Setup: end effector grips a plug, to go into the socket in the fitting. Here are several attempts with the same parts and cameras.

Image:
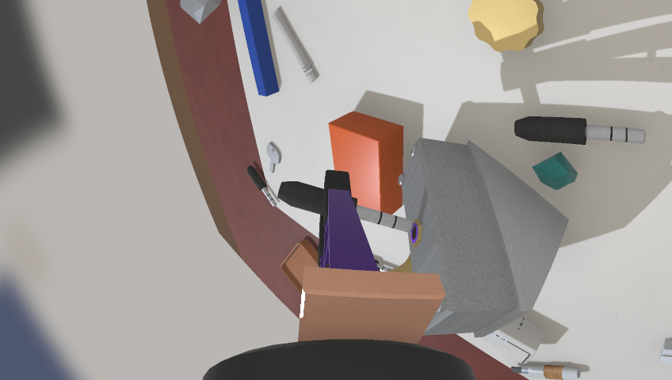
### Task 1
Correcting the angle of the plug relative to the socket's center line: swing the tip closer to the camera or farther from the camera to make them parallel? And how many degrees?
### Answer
0°
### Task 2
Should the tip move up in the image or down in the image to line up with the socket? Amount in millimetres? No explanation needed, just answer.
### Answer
down, 3.0 mm
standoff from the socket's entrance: 1.9 mm

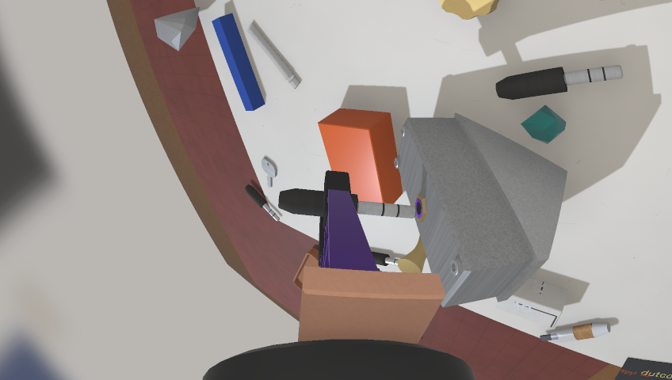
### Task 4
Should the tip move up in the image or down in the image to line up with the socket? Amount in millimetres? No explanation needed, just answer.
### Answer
up, 1.9 mm
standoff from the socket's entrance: 2.3 mm

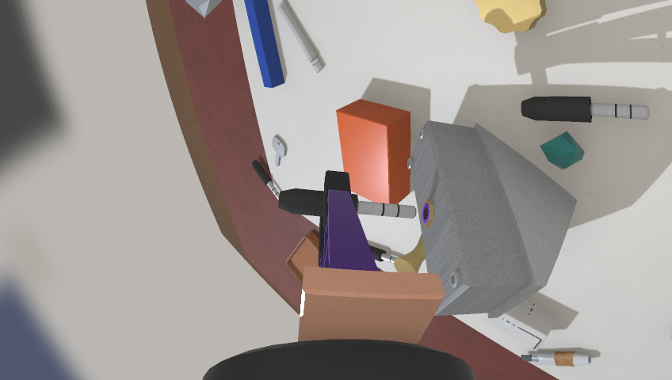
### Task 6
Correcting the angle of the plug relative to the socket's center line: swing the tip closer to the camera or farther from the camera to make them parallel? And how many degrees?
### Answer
0°
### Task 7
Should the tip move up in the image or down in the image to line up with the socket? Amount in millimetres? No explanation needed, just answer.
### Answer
down, 0.1 mm
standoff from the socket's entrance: 5.3 mm

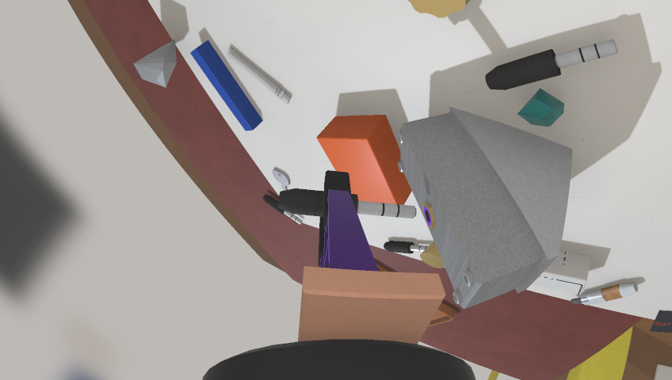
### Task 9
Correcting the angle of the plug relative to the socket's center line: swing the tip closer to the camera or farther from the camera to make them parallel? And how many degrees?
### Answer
closer, 8°
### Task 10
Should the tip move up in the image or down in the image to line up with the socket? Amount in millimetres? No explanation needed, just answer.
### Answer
down, 3.6 mm
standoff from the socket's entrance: 6.4 mm

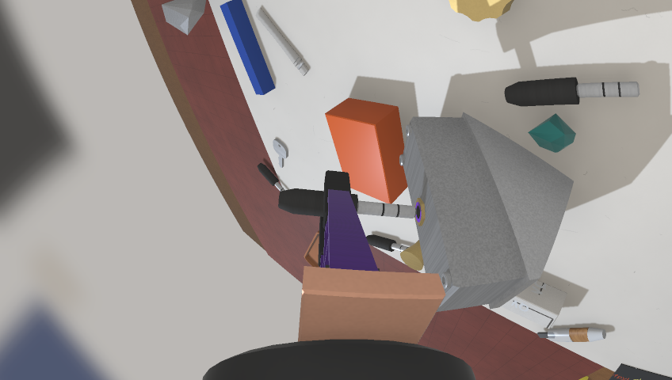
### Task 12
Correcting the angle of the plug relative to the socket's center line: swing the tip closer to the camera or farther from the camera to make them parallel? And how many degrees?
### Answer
closer, 4°
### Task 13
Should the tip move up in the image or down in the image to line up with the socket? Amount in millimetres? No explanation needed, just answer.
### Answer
up, 0.1 mm
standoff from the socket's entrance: 2.1 mm

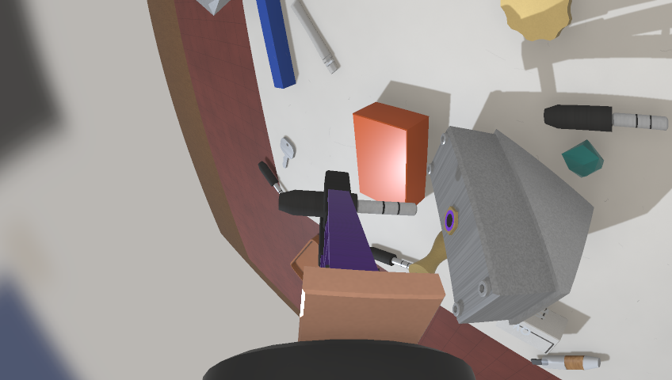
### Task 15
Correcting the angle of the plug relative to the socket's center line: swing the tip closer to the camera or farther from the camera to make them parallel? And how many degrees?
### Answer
farther, 1°
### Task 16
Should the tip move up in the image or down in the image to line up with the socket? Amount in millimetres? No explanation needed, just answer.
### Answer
down, 4.2 mm
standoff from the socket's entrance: 16.4 mm

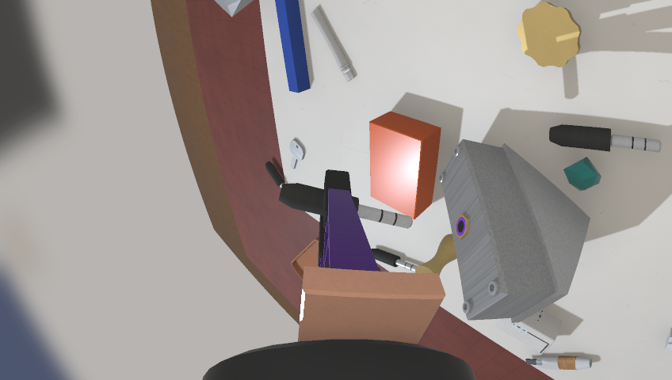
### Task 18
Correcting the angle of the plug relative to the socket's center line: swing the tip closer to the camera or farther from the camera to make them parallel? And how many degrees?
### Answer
closer, 4°
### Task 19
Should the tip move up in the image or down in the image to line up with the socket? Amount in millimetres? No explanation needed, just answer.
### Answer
up, 0.9 mm
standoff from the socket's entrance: 29.9 mm

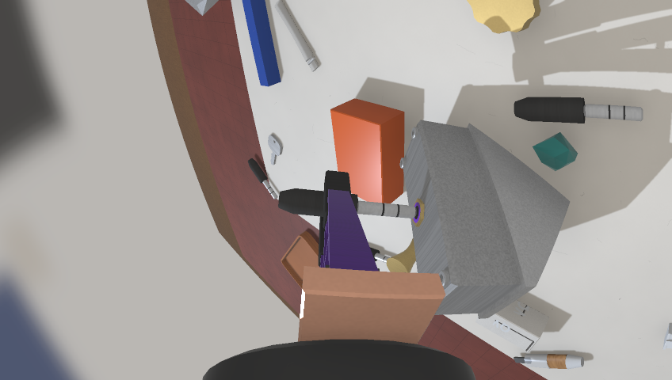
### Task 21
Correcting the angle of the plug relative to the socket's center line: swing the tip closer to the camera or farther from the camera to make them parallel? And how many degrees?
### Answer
0°
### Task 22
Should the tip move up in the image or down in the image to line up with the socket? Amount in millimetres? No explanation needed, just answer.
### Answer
0.0 mm
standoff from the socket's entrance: 0.8 mm
